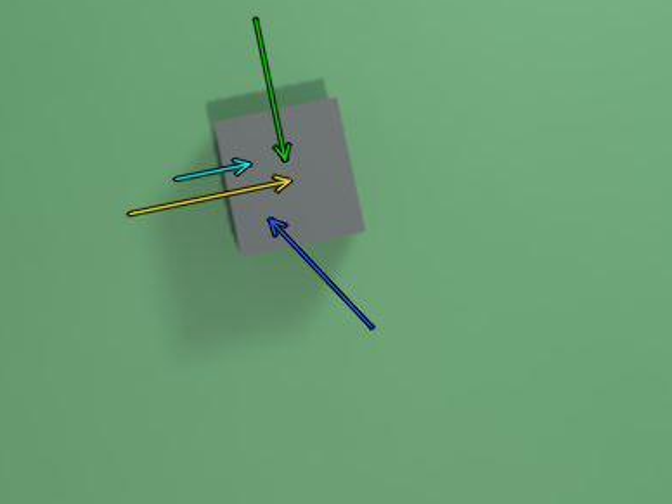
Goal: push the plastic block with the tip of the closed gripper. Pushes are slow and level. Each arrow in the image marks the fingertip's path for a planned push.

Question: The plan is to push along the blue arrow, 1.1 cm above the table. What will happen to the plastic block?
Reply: It slides, and turns clockwise by about 20° (seen from above).
